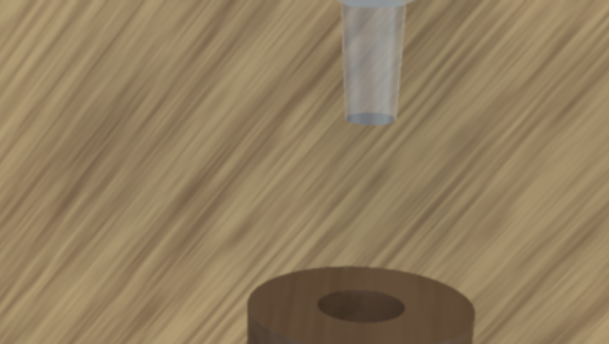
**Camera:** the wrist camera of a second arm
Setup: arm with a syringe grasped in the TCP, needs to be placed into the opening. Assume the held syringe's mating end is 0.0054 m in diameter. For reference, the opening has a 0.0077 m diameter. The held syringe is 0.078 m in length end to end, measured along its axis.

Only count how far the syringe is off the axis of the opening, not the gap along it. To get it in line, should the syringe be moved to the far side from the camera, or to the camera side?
To the camera side, 4.5 mm.
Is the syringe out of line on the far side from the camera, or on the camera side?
On the far side from the camera, 4.5 mm.
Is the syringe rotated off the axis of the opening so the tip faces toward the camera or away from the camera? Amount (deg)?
0 degrees
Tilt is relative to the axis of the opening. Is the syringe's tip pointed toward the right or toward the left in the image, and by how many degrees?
Toward the right, 2°
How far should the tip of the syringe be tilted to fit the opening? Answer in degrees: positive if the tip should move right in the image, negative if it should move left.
-2°
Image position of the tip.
[370, 118]
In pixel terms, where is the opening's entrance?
[361, 305]
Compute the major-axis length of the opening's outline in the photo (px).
87 px
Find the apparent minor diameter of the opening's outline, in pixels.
32 px
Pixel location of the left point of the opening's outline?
[317, 303]
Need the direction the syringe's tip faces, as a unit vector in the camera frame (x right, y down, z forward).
[-0.01, 0.91, 0.41]
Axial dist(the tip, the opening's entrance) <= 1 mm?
no
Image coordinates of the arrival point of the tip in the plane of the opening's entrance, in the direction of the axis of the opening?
[361, 287]
